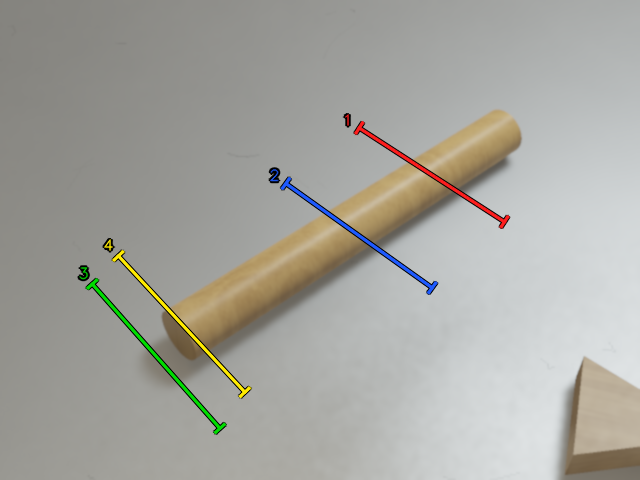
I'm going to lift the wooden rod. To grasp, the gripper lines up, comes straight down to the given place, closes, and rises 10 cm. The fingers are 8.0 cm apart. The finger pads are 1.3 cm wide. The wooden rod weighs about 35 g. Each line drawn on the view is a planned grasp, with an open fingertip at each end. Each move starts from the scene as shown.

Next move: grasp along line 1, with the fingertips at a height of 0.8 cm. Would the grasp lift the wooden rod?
Yes

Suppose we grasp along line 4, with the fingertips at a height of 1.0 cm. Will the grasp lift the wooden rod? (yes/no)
yes

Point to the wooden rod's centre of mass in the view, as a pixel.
(358, 222)

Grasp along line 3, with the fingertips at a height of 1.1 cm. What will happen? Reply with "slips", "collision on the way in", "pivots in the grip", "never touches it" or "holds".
never touches it
